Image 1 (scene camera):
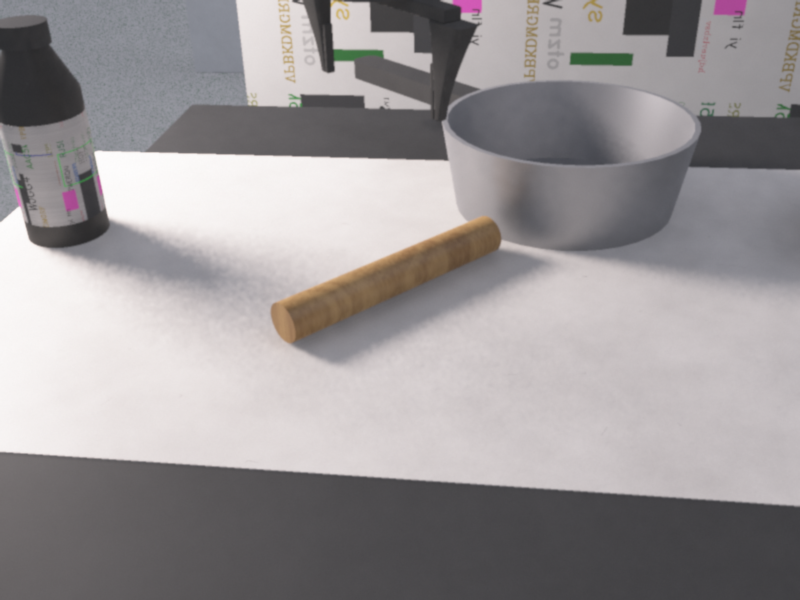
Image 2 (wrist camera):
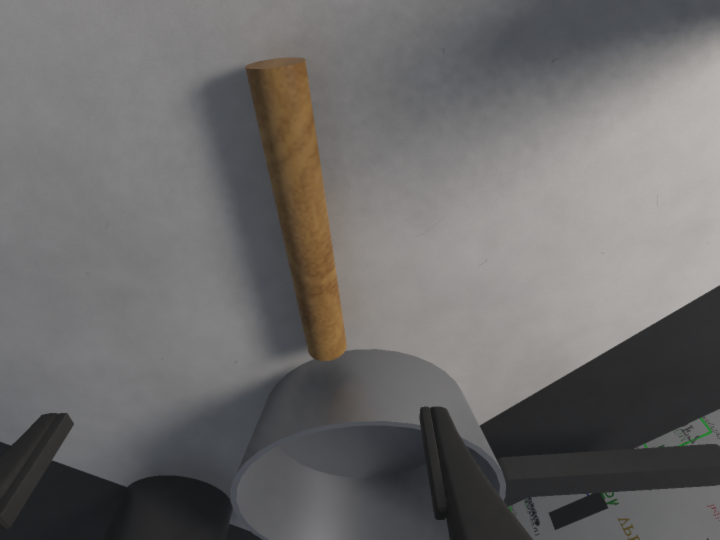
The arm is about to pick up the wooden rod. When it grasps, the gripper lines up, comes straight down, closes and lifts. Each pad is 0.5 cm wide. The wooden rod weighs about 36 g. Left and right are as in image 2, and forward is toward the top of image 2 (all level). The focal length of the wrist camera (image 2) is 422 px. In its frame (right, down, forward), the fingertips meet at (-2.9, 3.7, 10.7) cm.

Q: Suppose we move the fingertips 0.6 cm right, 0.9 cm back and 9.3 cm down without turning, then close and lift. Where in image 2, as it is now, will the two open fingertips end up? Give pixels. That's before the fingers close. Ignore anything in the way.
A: (207, 250) and (404, 248)

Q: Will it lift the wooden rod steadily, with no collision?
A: No.

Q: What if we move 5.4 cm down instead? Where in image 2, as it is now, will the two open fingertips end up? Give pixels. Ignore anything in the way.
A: (153, 288) and (399, 284)

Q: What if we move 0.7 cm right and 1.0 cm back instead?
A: (114, 441) and (443, 435)

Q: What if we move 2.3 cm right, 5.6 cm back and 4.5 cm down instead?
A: (238, 406) and (449, 403)

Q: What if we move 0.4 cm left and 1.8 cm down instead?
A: (90, 363) and (395, 359)

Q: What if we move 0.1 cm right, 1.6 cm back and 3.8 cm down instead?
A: (152, 351) and (404, 347)

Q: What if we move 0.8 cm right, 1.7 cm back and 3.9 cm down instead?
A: (175, 351) and (424, 347)

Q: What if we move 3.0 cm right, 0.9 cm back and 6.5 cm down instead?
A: (246, 287) and (470, 284)
